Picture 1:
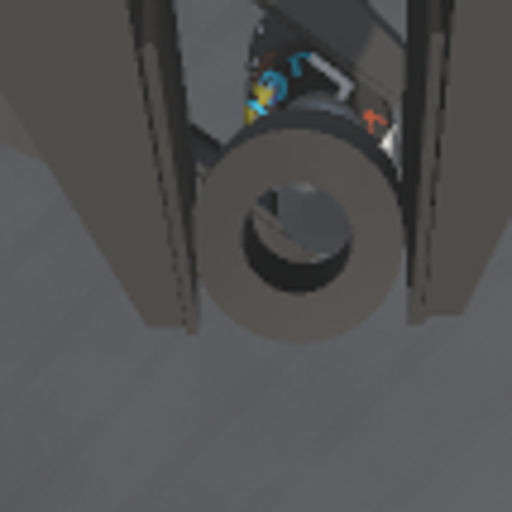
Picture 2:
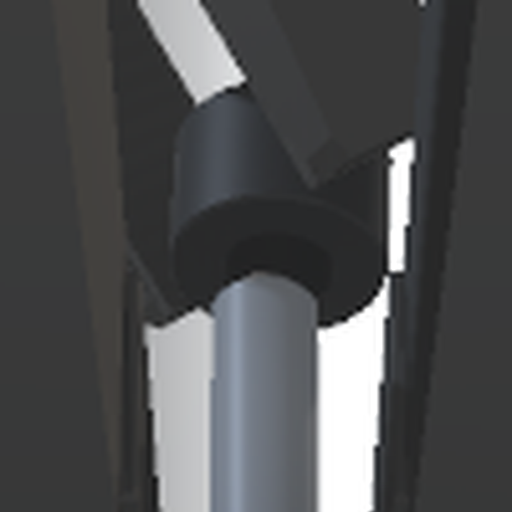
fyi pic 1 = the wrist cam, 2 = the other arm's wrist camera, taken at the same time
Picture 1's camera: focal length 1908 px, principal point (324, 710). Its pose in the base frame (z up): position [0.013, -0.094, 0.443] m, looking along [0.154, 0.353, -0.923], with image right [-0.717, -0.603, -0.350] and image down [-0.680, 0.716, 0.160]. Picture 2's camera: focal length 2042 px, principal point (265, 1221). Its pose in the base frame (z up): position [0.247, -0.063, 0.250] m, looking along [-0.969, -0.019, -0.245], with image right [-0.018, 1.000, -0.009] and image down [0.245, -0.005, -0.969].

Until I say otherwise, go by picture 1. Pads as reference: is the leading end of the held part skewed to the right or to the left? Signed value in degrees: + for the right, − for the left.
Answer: 4
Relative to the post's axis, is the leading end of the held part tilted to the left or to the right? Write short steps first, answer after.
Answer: Leading end at (304, 211)
10 mm back along its center line: (297, 238)
If it were straight, that would be at (305, 238)
The difference has a component of 8.4 px to the left
At about 12.1 px/mm, that's 8.4 / 12.1 = 0.7 mm
Its tail end leans asin(0.7 / 10) = 4° that way, so its leading end points to the right
=> Right
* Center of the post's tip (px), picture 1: (326, 209)
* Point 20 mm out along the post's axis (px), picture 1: (331, 266)
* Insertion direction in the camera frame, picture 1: [-0.02, -0.46, 0.89]
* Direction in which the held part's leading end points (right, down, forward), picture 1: [0.05, -0.46, 0.89]
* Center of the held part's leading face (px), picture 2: (278, 270)
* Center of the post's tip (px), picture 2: (265, 292)
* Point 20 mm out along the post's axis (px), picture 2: (265, 83)
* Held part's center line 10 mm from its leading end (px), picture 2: (284, 159)
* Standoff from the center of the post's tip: 0.7 mm
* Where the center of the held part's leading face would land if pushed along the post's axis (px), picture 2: (278, 278)
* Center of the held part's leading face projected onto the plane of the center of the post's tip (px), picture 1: (303, 209)
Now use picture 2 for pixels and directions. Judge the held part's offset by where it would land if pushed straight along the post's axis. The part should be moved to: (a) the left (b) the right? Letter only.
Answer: a
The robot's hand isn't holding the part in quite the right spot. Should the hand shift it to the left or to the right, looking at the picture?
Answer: It should shift it to the left.
